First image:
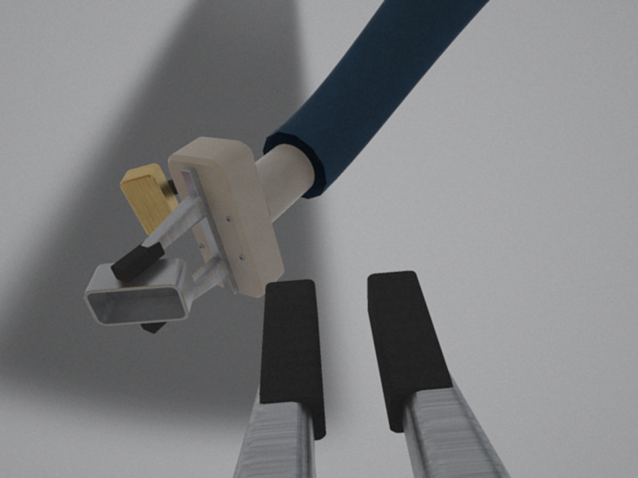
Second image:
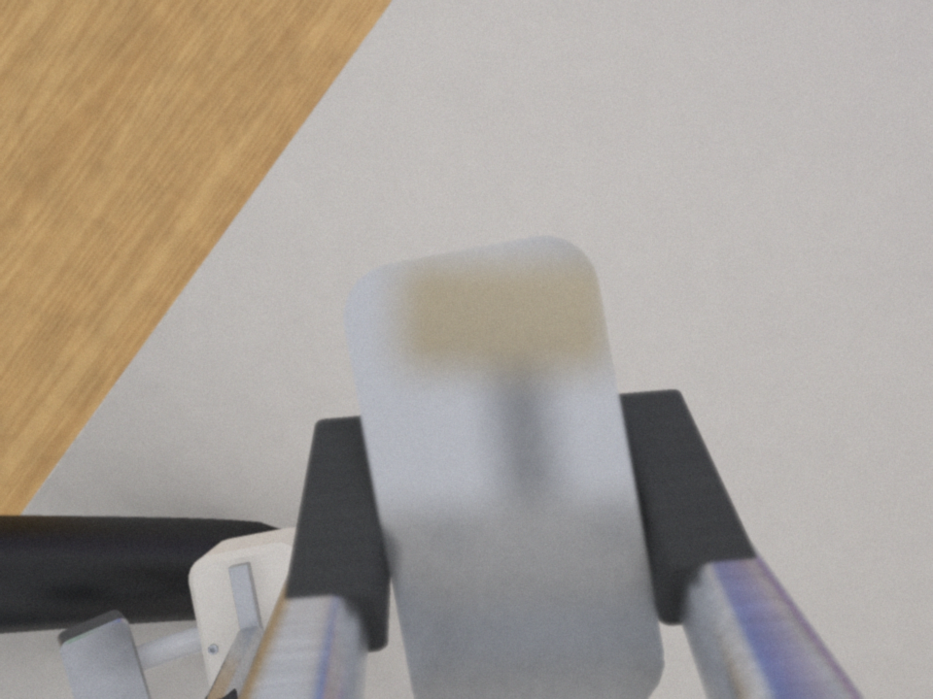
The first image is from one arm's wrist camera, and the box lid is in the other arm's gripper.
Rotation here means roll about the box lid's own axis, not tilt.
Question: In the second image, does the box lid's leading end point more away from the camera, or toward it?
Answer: away
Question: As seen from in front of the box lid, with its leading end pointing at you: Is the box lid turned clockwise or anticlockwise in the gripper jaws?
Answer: clockwise
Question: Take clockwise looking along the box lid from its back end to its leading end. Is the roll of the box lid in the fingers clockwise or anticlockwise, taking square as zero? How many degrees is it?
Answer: anticlockwise, 6 degrees
